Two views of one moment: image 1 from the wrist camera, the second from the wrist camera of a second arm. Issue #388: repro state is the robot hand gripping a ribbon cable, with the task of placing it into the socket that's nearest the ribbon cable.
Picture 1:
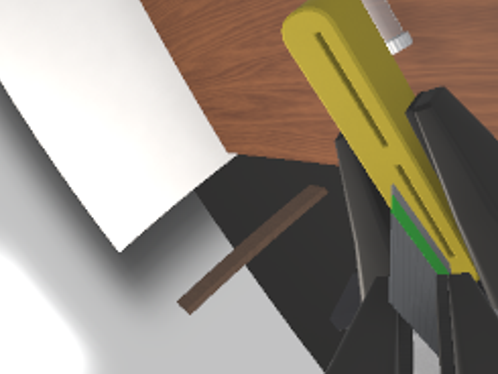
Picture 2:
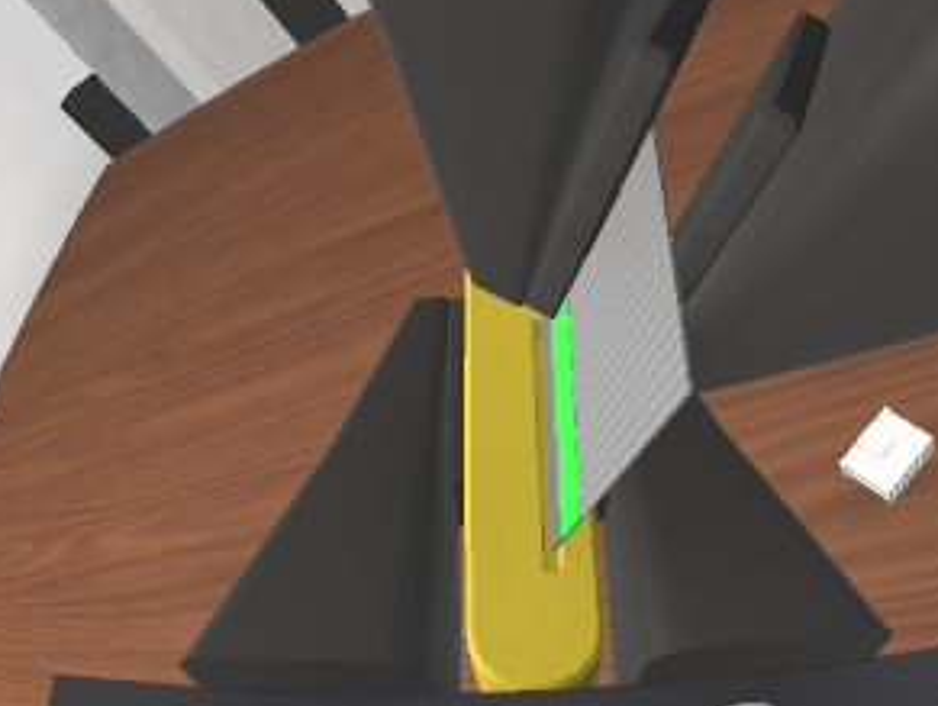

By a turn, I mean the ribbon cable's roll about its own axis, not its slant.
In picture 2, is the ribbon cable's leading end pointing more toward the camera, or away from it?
Away

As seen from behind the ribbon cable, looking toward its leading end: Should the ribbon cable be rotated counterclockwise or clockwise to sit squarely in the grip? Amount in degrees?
Clockwise, 26°

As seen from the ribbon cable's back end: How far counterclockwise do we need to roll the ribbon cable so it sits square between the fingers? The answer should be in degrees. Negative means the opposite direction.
-26

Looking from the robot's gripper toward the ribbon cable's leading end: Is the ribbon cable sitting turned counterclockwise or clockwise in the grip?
Counterclockwise
